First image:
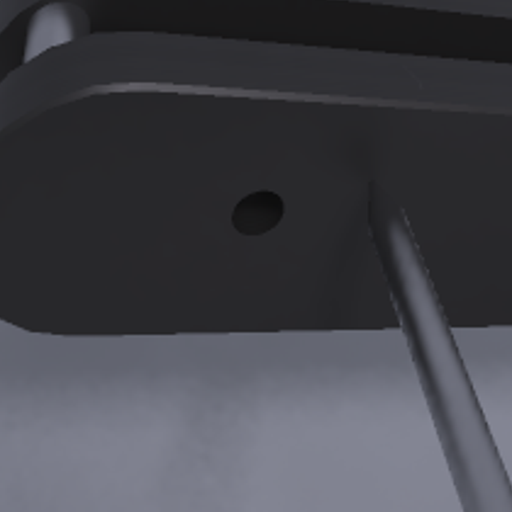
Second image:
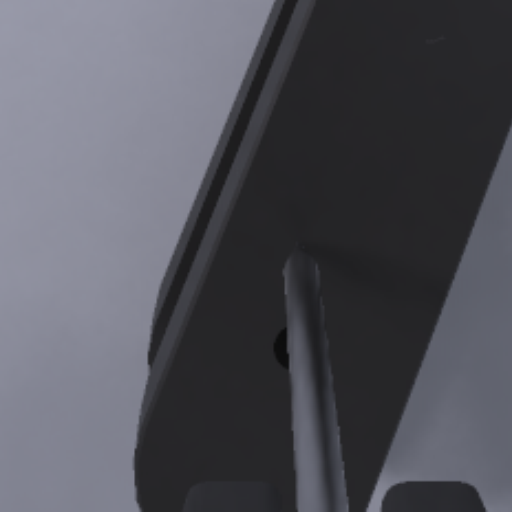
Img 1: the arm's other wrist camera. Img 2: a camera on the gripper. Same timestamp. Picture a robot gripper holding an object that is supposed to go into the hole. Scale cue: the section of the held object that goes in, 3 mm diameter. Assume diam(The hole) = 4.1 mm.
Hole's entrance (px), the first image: (258, 213)
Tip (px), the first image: (372, 182)
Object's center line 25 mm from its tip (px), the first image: (478, 472)
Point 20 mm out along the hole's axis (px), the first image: (307, 454)
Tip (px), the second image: (298, 244)
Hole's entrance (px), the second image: (295, 347)
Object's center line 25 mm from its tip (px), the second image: (317, 446)
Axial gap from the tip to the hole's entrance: 0 mm
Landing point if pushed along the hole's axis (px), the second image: (298, 244)
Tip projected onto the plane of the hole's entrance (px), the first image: (371, 181)

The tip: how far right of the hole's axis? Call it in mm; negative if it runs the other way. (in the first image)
9

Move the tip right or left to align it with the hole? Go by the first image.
Left

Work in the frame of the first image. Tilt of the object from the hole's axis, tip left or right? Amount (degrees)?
0°

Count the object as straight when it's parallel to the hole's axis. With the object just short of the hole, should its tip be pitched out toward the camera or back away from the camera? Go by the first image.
Out toward the camera
